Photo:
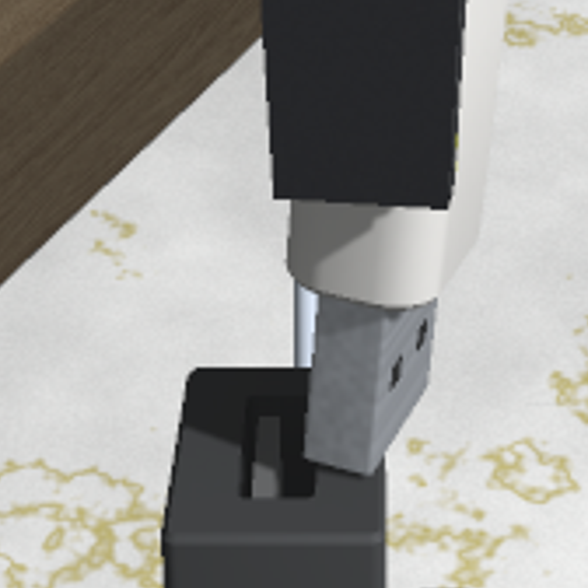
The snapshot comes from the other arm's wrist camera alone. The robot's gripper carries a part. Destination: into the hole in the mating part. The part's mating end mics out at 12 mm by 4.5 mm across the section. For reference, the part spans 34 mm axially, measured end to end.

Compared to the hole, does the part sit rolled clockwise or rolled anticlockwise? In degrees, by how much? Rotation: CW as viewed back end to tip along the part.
18.6 degrees clockwise
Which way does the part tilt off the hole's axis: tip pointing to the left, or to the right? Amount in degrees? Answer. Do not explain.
5.5 degrees left
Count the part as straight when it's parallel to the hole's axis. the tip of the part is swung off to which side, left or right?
left
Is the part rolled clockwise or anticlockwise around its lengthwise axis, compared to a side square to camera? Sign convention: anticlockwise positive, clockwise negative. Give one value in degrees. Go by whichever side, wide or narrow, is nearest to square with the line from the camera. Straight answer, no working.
-15.8
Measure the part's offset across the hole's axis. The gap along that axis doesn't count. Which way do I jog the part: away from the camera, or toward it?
toward
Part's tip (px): (367, 423)
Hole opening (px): (279, 444)
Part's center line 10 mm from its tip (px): (381, 284)
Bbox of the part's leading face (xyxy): [301, 371, 428, 479]
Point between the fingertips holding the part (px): (385, 115)
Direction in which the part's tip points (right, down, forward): [-0.07, 0.92, 0.39]
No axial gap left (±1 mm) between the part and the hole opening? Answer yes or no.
Yes
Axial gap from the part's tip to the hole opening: 0 mm
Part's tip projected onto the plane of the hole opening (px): (367, 428)
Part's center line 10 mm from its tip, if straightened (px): (365, 282)
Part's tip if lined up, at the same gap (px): (279, 439)
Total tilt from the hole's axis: 5.6 degrees
